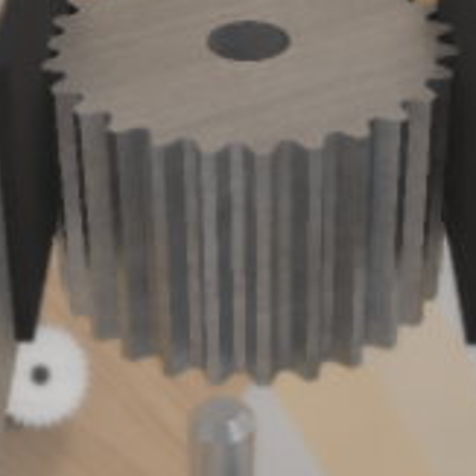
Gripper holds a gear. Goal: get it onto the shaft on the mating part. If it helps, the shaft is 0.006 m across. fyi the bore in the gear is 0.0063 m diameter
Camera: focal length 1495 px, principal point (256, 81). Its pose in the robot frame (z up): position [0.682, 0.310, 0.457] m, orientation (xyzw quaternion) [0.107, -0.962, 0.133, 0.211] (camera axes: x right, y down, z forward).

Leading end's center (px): (250, 257)
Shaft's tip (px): (221, 409)
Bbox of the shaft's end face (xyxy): [201, 396, 240, 422]
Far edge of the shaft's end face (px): (221, 396)
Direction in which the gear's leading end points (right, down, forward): [0.01, 0.86, 0.51]
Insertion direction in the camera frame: [-0.01, 0.87, 0.49]
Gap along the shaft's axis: 17.0 mm
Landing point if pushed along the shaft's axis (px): (249, 416)
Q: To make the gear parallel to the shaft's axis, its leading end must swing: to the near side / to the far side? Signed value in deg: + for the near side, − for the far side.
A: 1
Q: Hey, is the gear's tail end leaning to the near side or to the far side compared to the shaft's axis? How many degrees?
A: 1° to the near side
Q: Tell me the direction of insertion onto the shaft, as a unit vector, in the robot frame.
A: [-0.41, 0.67, -0.62]
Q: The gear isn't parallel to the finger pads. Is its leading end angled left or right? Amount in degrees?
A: 1° right
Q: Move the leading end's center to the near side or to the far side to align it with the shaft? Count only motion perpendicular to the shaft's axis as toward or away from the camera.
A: Far side
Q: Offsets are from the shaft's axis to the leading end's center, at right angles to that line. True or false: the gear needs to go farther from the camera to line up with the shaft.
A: True
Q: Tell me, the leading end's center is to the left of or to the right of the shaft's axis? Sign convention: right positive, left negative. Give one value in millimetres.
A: 2.5
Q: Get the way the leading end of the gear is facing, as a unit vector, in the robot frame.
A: [-0.42, 0.66, -0.62]
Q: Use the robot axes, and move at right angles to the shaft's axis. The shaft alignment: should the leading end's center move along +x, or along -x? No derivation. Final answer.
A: +x
